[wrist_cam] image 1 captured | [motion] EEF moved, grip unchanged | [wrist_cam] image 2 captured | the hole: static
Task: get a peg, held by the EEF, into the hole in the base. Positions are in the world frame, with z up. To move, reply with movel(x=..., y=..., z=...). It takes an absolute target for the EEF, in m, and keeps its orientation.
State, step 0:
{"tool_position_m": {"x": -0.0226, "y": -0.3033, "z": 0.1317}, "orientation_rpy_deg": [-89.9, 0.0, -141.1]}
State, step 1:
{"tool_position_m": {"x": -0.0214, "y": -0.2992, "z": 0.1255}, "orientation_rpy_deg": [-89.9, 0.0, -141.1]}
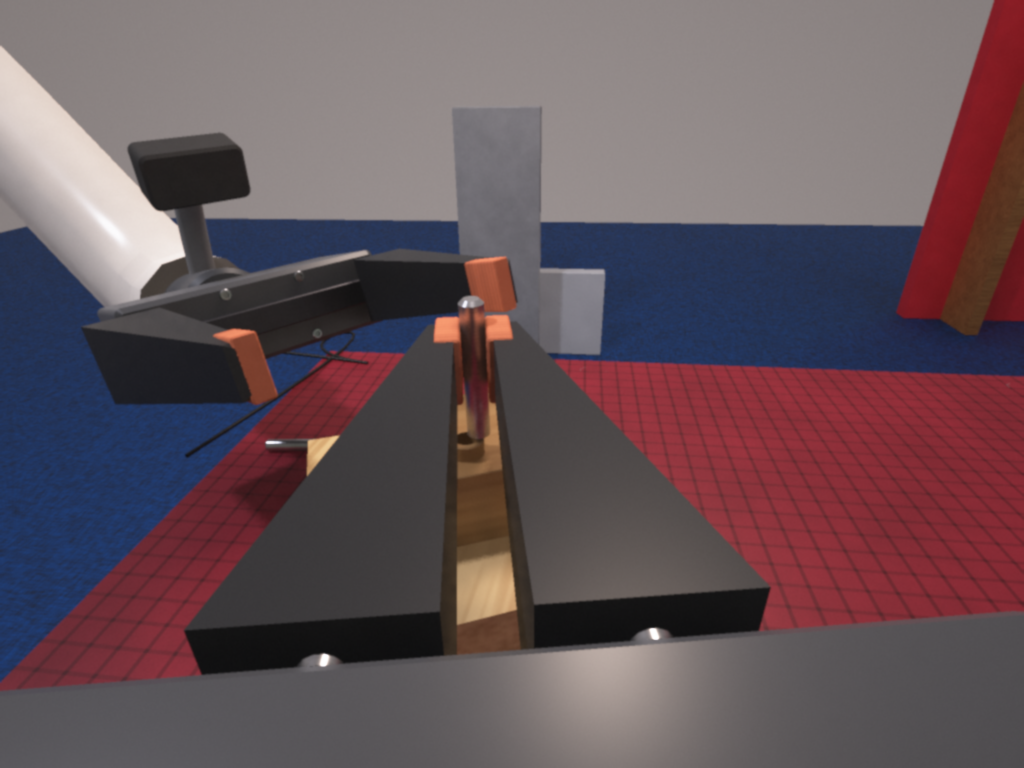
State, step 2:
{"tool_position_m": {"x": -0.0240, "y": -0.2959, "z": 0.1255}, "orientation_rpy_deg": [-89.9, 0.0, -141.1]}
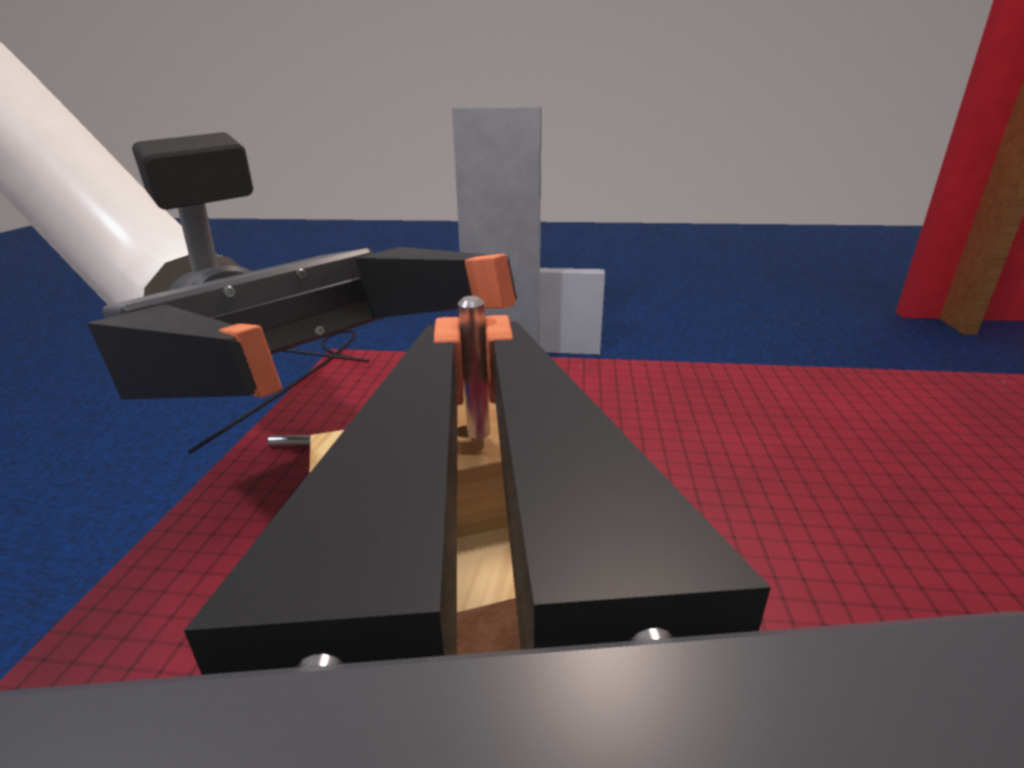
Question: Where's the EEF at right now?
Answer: {"x": -0.0240, "y": -0.2959, "z": 0.1255}
